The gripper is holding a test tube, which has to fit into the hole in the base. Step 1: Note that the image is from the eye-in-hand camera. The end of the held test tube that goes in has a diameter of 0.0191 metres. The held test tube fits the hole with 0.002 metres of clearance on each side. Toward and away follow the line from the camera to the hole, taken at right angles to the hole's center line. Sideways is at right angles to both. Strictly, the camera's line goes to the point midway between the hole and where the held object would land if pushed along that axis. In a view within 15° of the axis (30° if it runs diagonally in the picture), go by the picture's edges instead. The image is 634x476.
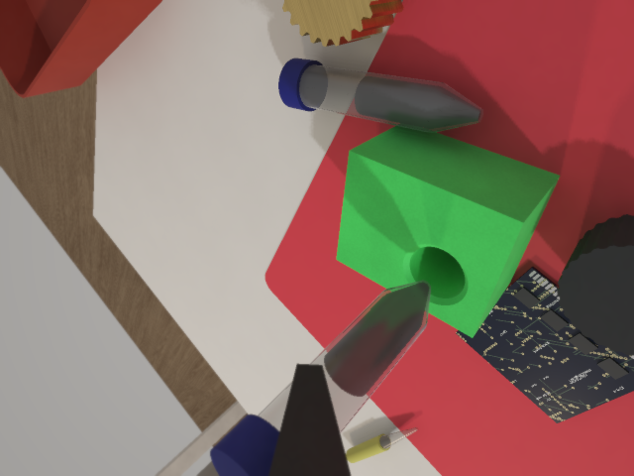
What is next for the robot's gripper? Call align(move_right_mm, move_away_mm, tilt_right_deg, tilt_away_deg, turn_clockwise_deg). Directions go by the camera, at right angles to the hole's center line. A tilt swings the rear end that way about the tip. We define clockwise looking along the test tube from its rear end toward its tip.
align(-0.2, 0.0, 0, 0, 0)

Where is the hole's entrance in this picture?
(433, 275)

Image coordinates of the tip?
(425, 285)

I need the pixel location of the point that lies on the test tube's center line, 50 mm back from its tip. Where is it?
(346, 372)

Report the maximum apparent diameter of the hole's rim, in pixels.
62 px

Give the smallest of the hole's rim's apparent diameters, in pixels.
44 px

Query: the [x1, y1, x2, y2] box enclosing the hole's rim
[407, 249, 462, 301]

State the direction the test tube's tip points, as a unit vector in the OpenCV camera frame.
[0.63, -0.44, 0.64]

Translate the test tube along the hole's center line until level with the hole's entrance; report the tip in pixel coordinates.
(434, 275)
